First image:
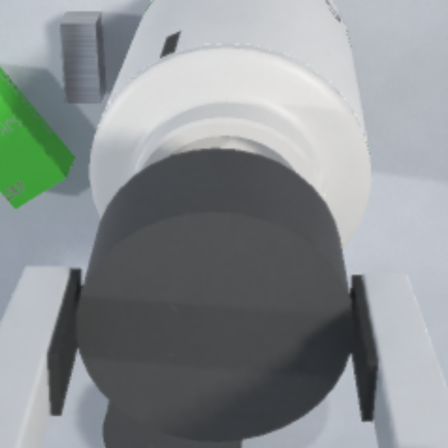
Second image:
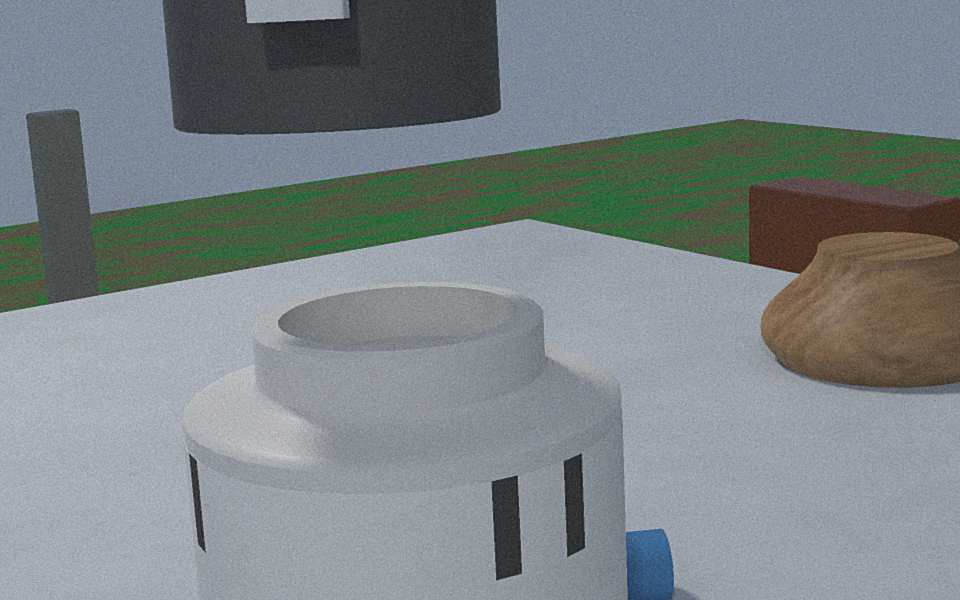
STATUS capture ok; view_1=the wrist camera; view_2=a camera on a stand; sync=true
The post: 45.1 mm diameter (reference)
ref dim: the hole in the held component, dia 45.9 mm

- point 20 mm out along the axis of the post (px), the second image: (389, 185)
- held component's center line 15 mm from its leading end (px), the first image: (216, 303)
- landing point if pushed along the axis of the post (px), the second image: (353, 315)
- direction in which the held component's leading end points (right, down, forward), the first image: [0.00, -0.37, 0.93]
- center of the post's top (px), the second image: (397, 313)
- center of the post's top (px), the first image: (226, 208)
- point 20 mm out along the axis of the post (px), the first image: (221, 257)
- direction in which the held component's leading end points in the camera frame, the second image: [0.05, 0.98, 0.20]
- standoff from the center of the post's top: 31 mm
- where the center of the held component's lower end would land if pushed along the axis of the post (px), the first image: (226, 181)
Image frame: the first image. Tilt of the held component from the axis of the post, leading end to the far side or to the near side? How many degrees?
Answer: 0 degrees
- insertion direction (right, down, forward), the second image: [0.05, 0.97, 0.23]
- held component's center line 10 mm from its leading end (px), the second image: (334, 51)
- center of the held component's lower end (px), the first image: (218, 257)
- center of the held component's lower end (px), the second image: (339, 118)
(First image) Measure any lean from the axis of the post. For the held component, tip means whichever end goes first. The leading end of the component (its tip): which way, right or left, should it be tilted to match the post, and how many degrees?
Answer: Right, 2°
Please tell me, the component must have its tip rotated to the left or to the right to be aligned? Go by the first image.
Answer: To the right.
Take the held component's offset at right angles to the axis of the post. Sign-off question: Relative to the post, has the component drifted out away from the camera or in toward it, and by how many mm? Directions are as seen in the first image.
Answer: In toward the camera, 7 mm
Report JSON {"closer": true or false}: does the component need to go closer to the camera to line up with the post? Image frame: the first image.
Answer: {"closer": false}
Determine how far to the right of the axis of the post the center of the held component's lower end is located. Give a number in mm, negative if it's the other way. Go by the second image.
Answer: -7
